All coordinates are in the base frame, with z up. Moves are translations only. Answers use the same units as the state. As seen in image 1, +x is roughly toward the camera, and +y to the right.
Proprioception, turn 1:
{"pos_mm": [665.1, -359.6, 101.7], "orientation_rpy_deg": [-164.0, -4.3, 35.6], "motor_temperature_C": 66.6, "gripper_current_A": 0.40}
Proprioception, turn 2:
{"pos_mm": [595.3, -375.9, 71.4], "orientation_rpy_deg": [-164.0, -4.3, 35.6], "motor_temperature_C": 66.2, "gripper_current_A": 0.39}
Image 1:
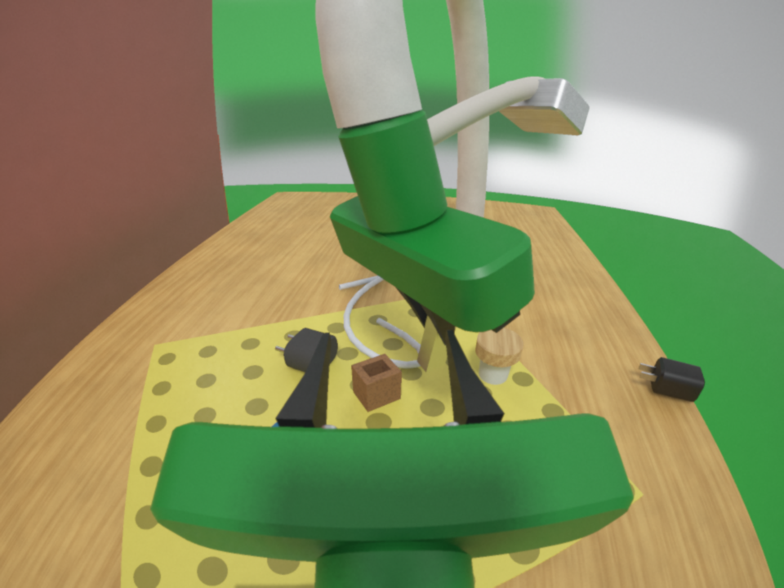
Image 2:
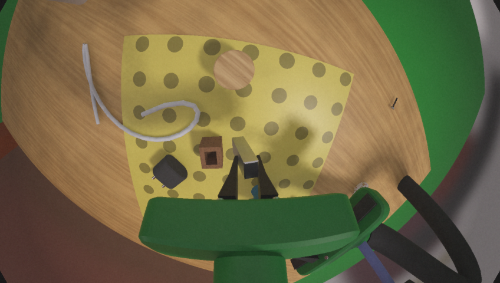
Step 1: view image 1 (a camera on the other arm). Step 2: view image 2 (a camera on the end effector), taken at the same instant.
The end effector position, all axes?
[595.3, -375.9, 71.4]

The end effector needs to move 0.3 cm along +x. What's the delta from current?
[3.0, 0.0, 0.0]

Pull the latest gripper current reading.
0.39 A

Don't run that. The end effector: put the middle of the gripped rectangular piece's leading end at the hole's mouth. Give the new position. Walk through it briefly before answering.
Now at [595.3, -375.9, 71.4]
Move by [-11.1, -38.7, -15.7]
x: 595.3 - 11.1 = 584.2
y: -375.9 - 38.7 = -414.6
z: 71.4 - 15.7 = 55.7
Final answer: [584.2, -414.6, 55.7]

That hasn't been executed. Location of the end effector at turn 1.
[665.1, -359.6, 101.7]
